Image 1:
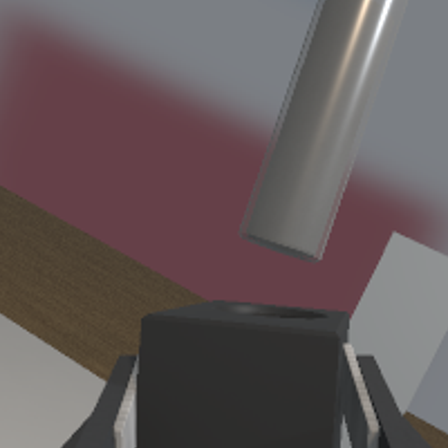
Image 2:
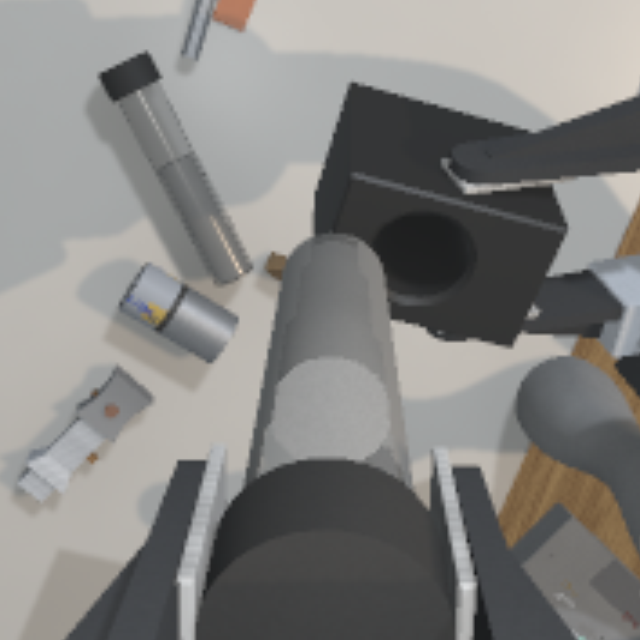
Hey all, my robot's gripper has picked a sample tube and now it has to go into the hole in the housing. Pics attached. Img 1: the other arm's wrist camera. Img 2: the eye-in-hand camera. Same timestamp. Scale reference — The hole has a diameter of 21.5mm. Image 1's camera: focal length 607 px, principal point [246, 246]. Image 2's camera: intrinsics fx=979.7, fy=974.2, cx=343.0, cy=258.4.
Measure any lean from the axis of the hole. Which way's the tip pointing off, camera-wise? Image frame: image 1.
Toward the camera.
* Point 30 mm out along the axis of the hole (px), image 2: [430, 343]
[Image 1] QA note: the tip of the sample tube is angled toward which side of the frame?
Left
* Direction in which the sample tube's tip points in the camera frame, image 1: [-0.32, 0.95, -0.04]
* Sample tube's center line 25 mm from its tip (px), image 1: [311, 151]
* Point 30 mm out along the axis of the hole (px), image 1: [280, 166]
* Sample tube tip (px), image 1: [278, 250]
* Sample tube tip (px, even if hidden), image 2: [333, 280]
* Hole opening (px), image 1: [270, 311]
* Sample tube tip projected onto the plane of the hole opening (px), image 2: [333, 247]
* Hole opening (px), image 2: [420, 259]
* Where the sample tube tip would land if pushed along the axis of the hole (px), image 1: [274, 305]
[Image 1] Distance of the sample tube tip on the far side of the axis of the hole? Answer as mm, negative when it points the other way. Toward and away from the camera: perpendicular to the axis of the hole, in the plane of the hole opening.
18.7
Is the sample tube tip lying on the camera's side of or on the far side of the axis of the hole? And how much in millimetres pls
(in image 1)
18.7 mm to the far side
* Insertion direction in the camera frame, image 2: [0.00, -0.53, 0.85]
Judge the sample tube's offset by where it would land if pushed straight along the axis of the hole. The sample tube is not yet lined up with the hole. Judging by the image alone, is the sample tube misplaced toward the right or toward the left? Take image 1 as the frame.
Toward the right
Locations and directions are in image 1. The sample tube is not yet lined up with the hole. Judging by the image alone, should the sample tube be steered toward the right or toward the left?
Toward the left
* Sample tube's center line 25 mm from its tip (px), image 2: [332, 324]
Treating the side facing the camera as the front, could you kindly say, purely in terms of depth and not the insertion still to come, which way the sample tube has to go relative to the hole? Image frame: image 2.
Toward the back
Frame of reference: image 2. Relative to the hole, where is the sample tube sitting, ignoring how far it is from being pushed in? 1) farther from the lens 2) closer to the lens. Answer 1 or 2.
2
